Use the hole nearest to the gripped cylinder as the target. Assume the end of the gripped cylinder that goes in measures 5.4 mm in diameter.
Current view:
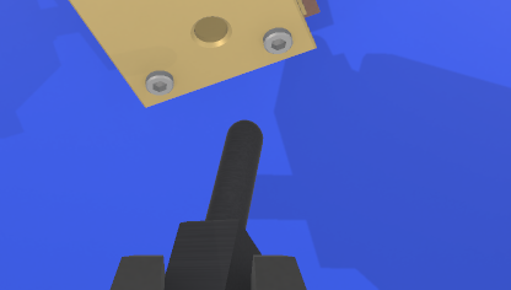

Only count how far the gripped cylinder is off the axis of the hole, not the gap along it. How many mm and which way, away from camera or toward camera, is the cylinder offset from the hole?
2.9 mm away from the camera.

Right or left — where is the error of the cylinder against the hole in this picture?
Right

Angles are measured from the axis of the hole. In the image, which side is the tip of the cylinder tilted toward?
Right
